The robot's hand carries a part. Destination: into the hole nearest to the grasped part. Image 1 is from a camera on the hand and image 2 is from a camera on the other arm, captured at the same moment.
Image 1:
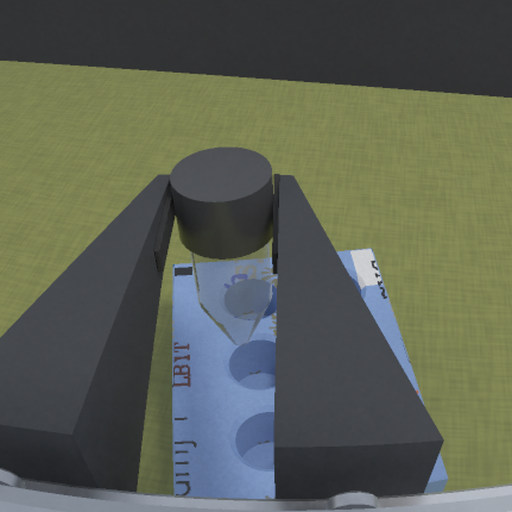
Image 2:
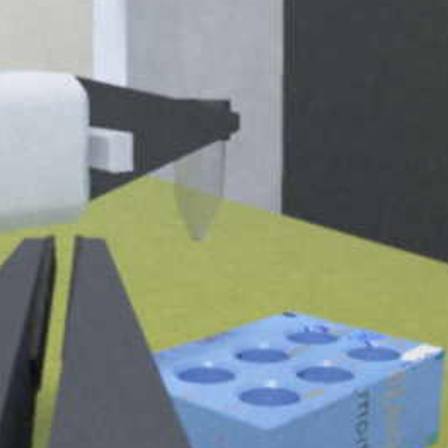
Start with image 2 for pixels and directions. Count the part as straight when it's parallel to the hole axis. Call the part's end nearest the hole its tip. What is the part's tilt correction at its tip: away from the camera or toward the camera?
The tip needs 4° away from the camera.
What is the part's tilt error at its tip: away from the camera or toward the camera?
The tip is off by 4° toward the camera.
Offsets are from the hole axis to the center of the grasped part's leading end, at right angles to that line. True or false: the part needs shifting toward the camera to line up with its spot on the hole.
True
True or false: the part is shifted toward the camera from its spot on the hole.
False
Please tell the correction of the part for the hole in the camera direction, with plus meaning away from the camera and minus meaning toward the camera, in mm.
-4 mm
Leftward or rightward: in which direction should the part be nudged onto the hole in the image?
Rightward
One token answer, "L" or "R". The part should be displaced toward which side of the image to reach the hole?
R
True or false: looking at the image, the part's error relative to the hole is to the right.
False
